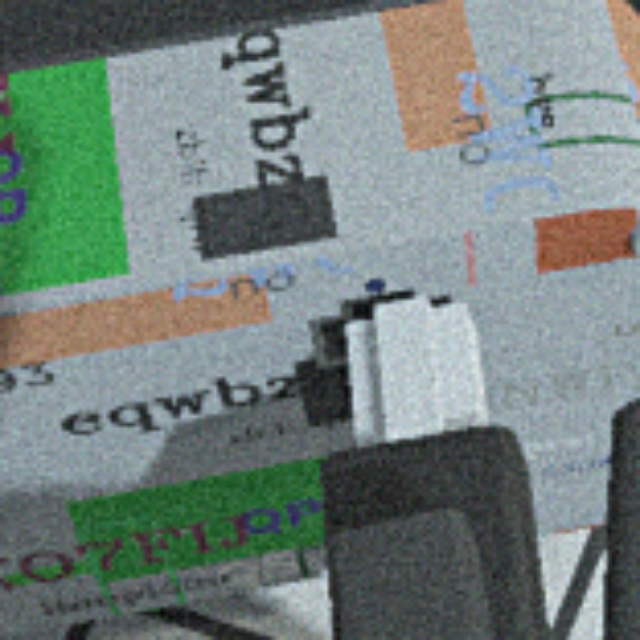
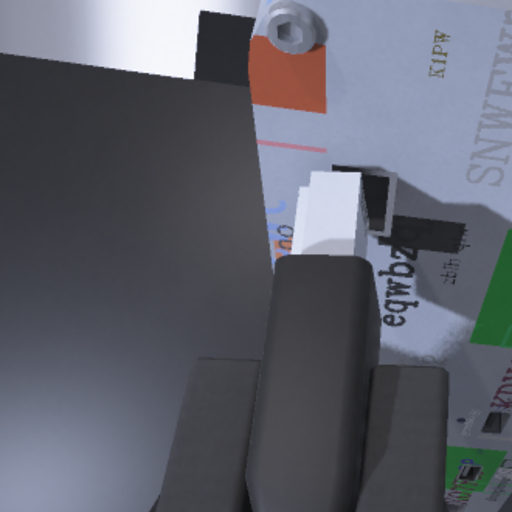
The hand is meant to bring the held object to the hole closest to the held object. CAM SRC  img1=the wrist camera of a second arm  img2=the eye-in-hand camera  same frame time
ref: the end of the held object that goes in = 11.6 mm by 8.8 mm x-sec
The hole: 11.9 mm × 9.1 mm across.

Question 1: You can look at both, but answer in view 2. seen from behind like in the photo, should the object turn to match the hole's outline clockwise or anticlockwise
clockwise

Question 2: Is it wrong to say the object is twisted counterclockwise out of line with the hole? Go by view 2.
No

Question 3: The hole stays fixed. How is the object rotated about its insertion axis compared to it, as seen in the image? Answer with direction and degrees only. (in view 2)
counterclockwise 8 degrees

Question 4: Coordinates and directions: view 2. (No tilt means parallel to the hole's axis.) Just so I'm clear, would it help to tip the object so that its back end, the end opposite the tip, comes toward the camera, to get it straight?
Yes

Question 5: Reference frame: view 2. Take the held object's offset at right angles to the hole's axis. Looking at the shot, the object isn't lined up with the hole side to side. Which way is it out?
Left

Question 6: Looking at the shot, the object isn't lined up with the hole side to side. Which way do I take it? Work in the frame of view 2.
Right

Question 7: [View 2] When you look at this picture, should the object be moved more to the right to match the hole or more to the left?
right

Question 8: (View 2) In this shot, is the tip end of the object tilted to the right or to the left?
It's tilted to the left.

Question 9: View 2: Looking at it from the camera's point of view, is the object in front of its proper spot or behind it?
front

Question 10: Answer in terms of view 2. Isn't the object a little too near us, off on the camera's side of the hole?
Yes

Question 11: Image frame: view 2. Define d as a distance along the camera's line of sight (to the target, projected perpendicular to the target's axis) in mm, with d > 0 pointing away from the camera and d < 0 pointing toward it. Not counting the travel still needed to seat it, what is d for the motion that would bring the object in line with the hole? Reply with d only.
3
